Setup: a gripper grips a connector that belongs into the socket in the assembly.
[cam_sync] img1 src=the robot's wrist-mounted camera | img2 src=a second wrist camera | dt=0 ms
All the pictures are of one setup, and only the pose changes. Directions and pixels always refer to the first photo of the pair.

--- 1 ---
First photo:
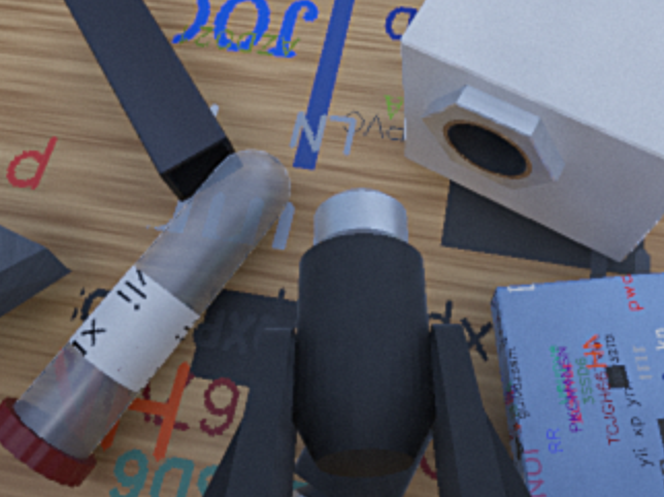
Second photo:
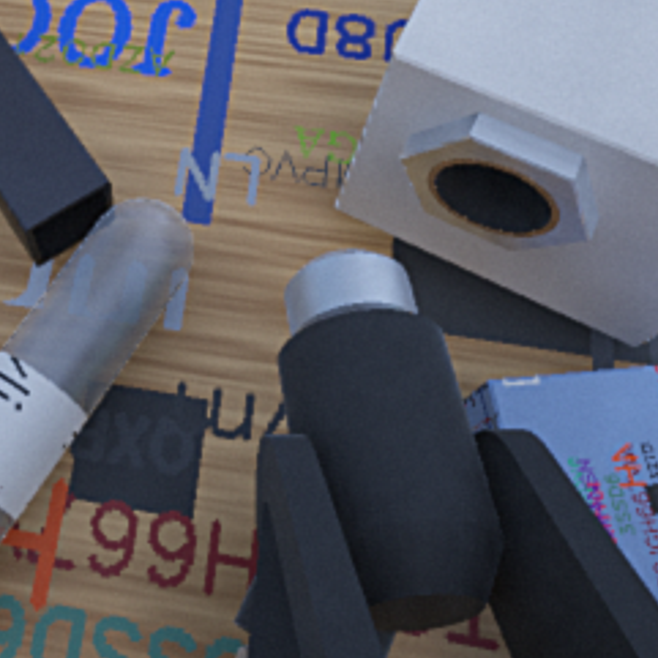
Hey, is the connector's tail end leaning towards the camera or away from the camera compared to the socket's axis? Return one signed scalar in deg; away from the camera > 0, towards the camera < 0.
-22
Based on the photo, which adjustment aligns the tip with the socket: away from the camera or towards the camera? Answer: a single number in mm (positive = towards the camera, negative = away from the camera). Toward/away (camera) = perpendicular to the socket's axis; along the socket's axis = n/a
-2.5

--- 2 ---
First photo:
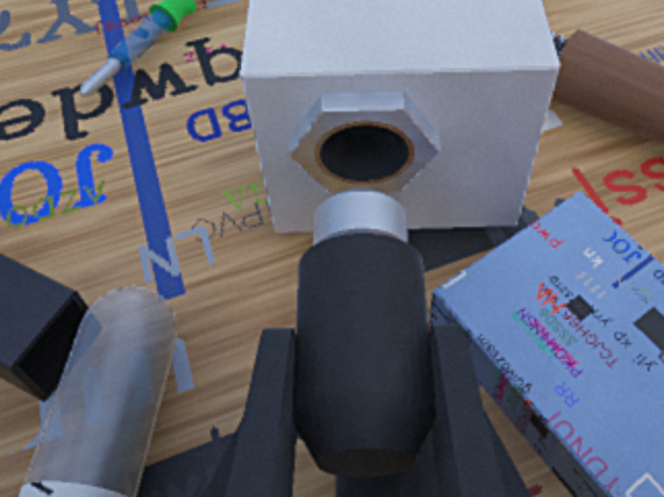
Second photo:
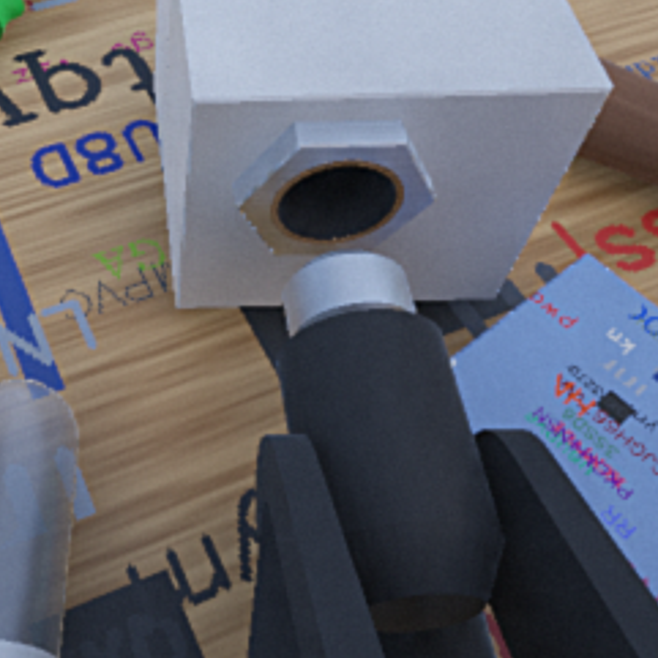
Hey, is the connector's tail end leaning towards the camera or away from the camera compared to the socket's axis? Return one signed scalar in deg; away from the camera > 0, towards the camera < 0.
0
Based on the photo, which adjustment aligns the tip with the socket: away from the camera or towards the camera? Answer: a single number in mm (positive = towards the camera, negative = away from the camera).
2.2
